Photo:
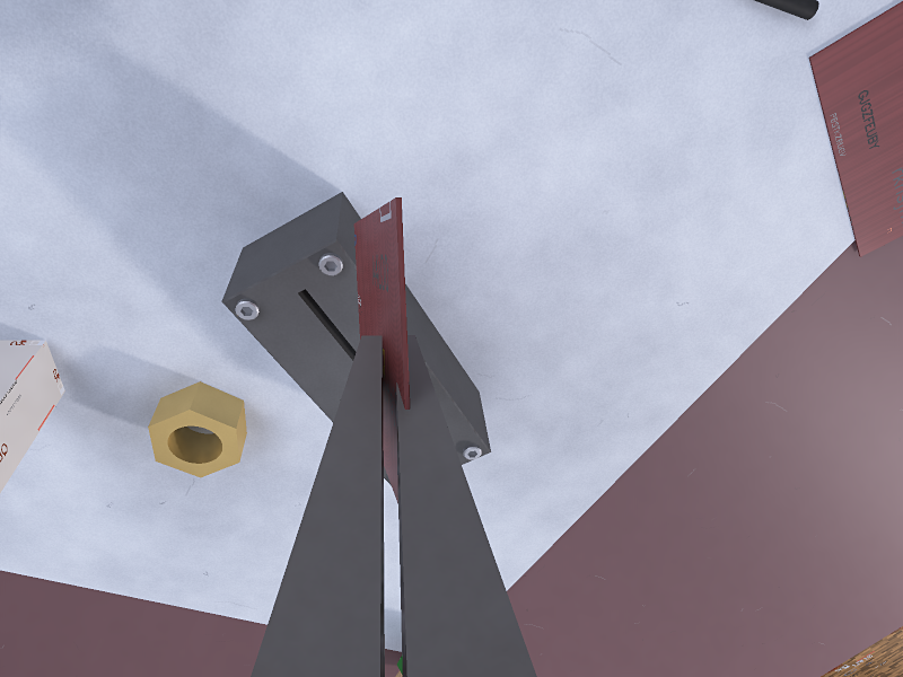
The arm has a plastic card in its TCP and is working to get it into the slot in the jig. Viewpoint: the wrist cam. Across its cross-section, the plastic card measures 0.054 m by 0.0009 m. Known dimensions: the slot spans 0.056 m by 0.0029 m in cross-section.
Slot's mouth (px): (353, 354)
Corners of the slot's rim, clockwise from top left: (297, 293), (305, 288), (401, 407), (393, 410)
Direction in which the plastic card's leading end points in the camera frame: [-0.23, -0.13, 0.96]
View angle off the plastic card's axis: 7.5 degrees
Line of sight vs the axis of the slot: 36.8 degrees
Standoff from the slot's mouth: 12.5 mm
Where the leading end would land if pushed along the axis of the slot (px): (361, 296)
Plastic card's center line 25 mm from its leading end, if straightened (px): (357, 372)
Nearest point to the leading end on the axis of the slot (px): (351, 378)
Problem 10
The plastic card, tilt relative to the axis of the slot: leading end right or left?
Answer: Left
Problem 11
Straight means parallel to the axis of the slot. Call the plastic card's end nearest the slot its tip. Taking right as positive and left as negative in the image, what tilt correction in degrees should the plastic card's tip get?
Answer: 4.8°
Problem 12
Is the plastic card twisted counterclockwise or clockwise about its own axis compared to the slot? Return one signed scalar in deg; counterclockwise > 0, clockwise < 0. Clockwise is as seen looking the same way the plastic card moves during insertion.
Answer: -30.6
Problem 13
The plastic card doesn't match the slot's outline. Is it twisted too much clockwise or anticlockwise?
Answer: clockwise
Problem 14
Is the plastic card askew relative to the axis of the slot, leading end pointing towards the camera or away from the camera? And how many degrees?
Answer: 28.0 degrees away
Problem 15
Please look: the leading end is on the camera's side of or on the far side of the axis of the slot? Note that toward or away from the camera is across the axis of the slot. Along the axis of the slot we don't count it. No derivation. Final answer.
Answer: Camera's side
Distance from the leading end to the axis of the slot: 22.4 mm
